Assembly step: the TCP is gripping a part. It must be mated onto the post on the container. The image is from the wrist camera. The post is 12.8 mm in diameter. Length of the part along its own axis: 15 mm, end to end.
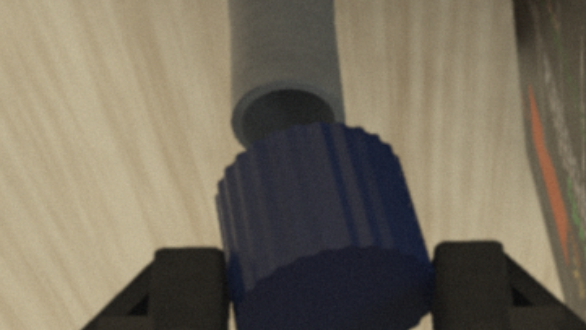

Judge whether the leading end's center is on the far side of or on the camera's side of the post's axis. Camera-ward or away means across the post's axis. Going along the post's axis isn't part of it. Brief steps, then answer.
Leading end at (309, 191), post at (288, 124)
Gap along the axis ≈ 12.5 mm
Pushed straight on, it lands at (303, 103)
Its miss has a component of 20.3 px towards the camera
Scale that way ≈ 6.73 px/mm
Offset = 20.3 / 6.73 = 3.0 mm
So: camera's side

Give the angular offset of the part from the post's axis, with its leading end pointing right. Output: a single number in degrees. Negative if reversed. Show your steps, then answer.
Leading end at (309, 191)
10 mm back along its center line: (328, 270)
If it were straight, that would be at (315, 271)
The difference has a component of 12.4 px right
At about 10.56 px/mm, that's 12.4 / 10.56 = 1.2 mm
Its rear end leans asin(1.2 / 10) = 7° that way, so its leading end points left
So: -7

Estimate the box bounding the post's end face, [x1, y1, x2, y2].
[231, 80, 346, 164]

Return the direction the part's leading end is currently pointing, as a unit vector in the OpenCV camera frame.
[-0.19, -0.82, 0.54]
